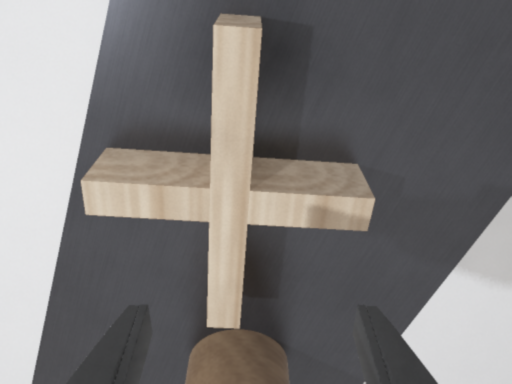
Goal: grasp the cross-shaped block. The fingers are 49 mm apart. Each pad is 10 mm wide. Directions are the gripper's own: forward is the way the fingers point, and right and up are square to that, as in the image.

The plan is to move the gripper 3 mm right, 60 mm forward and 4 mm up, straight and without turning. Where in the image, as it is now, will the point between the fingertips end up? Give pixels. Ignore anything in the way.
(261, 186)

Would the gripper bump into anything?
No.
